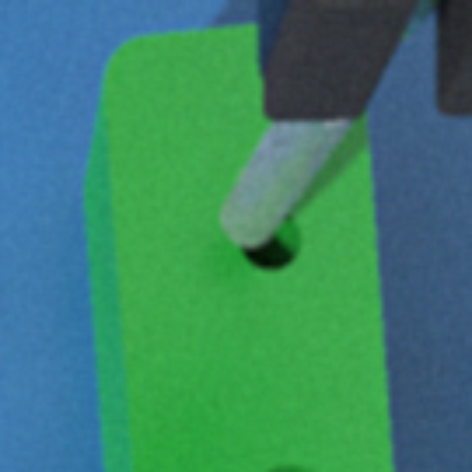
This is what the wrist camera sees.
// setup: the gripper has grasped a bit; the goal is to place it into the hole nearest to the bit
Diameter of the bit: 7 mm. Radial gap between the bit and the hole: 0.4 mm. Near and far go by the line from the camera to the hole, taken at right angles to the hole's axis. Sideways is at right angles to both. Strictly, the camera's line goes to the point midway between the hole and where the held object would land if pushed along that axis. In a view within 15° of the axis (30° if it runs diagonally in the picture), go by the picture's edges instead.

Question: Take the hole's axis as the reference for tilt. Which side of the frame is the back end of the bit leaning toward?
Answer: Right

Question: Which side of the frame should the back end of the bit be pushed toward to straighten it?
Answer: Left

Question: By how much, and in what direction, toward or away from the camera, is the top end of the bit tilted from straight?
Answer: 3° toward the camera

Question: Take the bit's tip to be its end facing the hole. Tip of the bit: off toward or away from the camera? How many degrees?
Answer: Away, 3°

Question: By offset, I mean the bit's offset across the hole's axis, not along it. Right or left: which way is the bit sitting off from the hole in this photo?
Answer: left

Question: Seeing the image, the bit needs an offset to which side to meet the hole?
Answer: The right
